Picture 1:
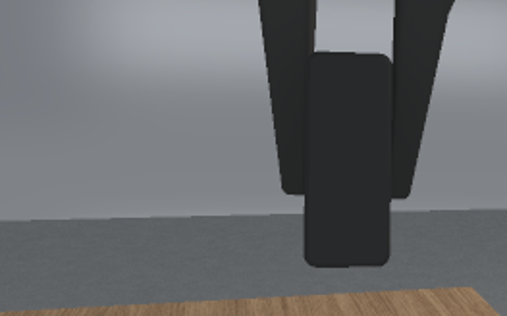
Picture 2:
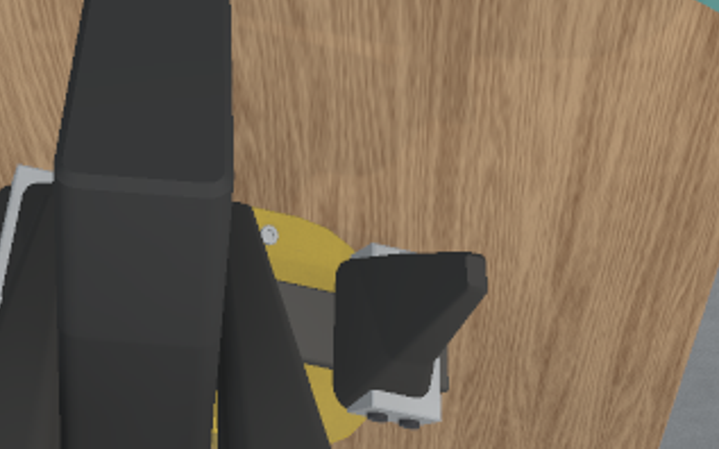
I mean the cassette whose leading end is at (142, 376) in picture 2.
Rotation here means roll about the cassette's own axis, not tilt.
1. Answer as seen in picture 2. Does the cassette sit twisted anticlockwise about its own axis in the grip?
No
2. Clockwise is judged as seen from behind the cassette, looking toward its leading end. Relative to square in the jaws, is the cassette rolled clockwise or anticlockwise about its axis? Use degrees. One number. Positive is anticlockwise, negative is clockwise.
-2
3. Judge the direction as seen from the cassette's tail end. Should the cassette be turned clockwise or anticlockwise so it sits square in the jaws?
Anticlockwise
